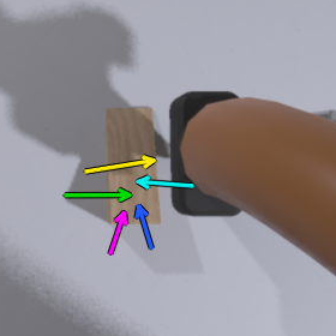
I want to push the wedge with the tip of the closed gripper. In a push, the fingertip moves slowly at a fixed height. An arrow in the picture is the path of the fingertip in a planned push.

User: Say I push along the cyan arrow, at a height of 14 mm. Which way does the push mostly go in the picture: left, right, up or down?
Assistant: left

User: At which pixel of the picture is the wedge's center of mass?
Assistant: (131, 180)

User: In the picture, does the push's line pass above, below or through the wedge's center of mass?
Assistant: Through it

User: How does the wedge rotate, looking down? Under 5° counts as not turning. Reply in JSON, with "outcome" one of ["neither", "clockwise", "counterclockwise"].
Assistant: {"outcome": "neither"}
